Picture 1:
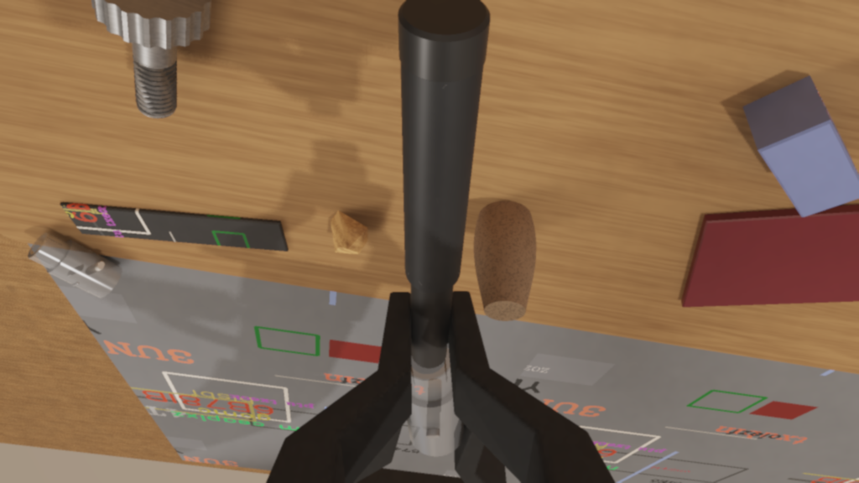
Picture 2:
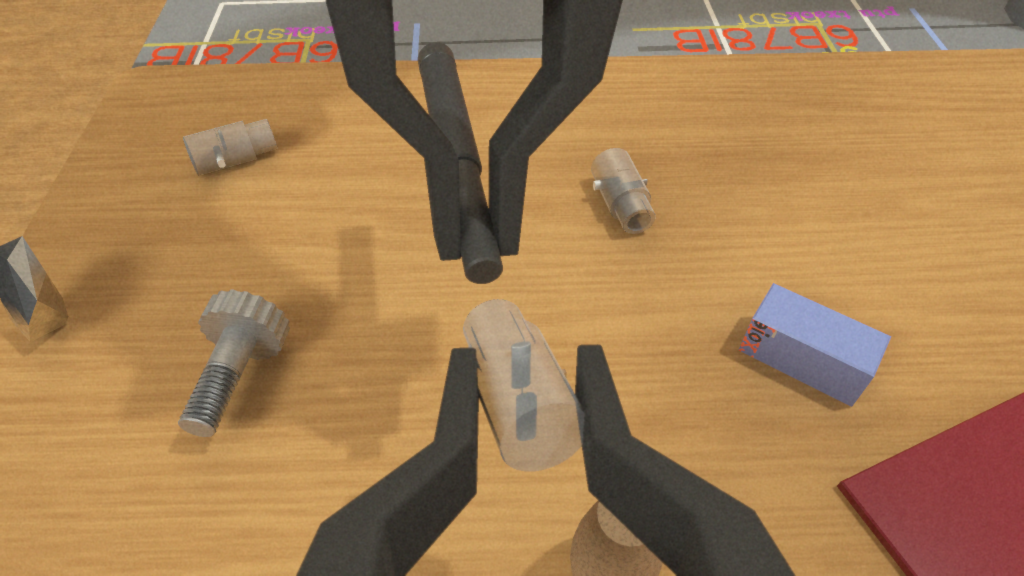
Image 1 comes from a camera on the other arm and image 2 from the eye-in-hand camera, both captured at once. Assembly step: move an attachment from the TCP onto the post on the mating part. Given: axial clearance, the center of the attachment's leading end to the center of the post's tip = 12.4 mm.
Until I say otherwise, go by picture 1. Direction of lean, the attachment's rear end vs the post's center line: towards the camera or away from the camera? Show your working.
Leading end at (427, 359)
30 mm back along its center line: (435, 419)
If it were straight, that would be at (426, 400)
The difference has a component of 19.7 px towards the camera
At about 3.02 px/mm, that's 19.7 / 3.02 = 6.5 mm
Its rear end leans asin(6.5 / 30) = 13° that way, so its leading end points away from the camera
Answer: towards

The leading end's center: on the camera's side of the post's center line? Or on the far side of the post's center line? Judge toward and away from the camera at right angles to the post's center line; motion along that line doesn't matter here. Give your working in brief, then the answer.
Picture 1: leading end at (427, 359), post at (428, 352)
Picture 2: leading end at (492, 323), post at (484, 272)
Let g be the gap along the axis, d the offset away from picture 1's camera, and s the offset to the right in picture 1
s ≈ -0.2 mm
In picture 1 it looks 1.9 mm out along the axis: 0.44 g - 0.9 d = 1.9
In picture 2 it looks 11.9 mm out along the axis: 0.74 g + 0.67 d + 0.1 s = 11.9
Solving: g = 12.5 mm, d = 4.0 mm
Answer: far side

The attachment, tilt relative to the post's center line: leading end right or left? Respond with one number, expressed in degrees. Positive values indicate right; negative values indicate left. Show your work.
Leading end at (427, 359)
30 mm back along its center line: (435, 419)
If it were straight, that would be at (426, 400)
The difference has a component of 10.1 px right
At about 3.11 px/mm, that's 10.1 / 3.11 = 3.2 mm
Its rear end leans asin(3.2 / 30) = 6° that way, so its leading end points left
Answer: -6
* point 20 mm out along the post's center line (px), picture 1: (427, 384)
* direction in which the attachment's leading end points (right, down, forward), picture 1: [-0.08, -0.76, -0.64]
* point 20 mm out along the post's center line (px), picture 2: (499, 338)
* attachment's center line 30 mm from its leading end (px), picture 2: (534, 414)
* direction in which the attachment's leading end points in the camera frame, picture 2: [-0.30, -0.55, 0.78]
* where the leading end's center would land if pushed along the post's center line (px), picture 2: (483, 284)
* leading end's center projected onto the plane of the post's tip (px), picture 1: (428, 339)
